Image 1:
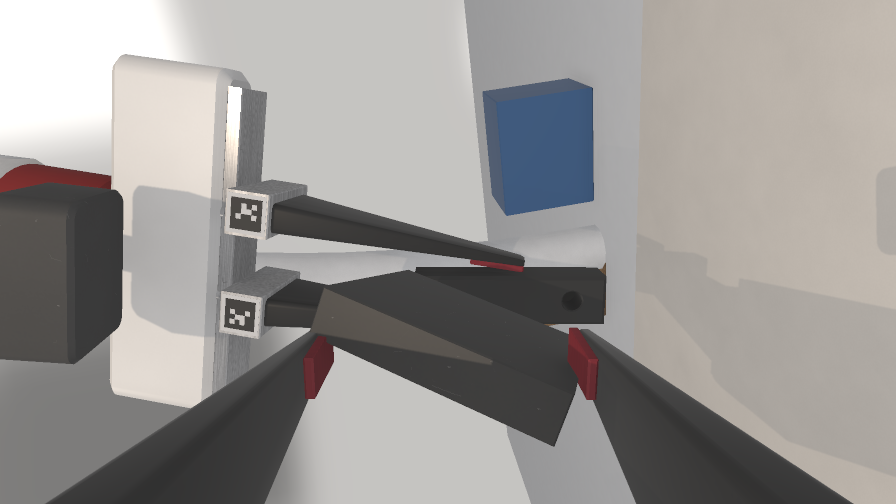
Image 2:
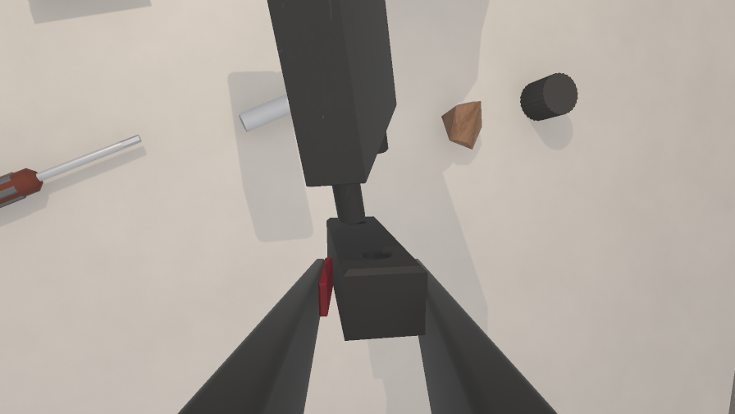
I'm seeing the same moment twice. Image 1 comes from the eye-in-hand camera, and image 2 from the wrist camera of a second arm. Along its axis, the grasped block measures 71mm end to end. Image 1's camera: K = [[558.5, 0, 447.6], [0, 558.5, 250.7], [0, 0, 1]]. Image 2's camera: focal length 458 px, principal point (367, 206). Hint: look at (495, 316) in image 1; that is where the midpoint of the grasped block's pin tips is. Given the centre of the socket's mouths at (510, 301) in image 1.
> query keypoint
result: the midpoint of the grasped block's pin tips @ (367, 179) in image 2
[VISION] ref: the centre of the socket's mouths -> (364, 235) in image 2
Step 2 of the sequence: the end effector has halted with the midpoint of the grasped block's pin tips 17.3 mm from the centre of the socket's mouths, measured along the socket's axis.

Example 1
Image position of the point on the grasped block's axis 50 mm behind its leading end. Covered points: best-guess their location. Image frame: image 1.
(456, 344)
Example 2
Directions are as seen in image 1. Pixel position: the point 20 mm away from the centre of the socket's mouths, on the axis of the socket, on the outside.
(516, 318)
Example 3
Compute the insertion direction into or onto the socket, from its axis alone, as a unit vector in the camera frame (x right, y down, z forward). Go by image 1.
[0.01, -0.21, 0.98]
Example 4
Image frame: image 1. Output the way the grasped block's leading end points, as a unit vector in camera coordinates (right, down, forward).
[0.28, -0.03, 0.96]
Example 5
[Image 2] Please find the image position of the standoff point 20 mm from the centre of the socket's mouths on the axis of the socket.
(363, 168)
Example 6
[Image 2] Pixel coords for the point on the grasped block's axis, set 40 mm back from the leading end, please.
(345, 27)
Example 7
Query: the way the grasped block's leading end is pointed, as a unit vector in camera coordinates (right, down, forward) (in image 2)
[0.14, 0.89, 0.43]
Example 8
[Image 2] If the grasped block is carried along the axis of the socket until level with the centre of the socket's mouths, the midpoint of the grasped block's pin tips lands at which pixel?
(368, 240)
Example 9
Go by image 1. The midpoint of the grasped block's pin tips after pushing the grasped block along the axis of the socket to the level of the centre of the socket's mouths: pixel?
(491, 301)
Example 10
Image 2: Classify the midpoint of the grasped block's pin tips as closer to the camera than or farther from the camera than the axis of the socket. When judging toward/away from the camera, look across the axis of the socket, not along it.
closer
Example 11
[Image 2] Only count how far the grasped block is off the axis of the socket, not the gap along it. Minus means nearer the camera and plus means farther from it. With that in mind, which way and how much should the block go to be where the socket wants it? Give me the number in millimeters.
+7.0 mm
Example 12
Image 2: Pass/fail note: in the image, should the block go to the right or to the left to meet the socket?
To the left
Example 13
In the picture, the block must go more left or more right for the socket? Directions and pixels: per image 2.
More left
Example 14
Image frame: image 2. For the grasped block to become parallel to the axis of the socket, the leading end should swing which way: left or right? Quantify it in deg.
left, 7.2°
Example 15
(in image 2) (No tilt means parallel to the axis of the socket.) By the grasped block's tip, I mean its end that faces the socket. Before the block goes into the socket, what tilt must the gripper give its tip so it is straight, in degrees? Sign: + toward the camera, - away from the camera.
+17.4°
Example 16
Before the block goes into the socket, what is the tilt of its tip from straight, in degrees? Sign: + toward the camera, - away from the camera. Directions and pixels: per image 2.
-17.4°
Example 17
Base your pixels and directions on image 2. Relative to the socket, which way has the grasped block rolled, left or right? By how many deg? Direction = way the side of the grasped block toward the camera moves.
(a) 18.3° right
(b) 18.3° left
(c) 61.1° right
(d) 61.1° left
b
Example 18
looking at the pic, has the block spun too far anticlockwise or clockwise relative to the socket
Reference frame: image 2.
clockwise
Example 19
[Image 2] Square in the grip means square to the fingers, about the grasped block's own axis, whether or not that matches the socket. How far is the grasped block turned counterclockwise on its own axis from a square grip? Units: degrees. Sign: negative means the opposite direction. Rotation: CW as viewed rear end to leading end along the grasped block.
-19.6
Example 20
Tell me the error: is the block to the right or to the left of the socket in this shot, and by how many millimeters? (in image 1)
To the left, 6.9 millimeters
